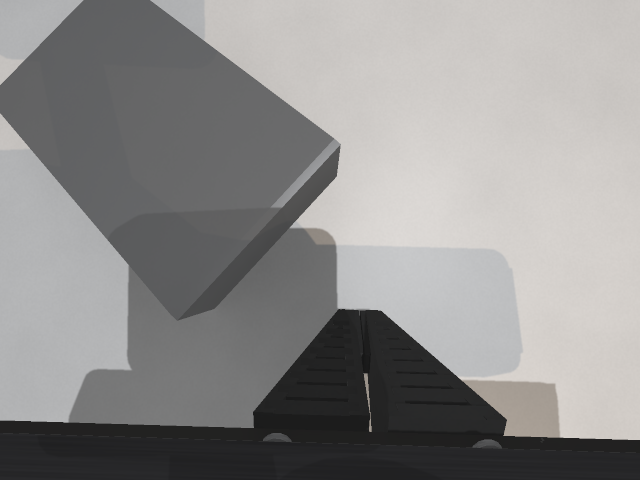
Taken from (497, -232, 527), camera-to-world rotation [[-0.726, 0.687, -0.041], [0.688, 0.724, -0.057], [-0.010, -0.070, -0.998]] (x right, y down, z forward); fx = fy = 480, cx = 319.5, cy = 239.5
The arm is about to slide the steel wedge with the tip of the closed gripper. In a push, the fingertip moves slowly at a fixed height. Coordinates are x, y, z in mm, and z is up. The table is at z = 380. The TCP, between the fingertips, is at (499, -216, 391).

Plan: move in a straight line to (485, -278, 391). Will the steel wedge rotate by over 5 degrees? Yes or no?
Yes
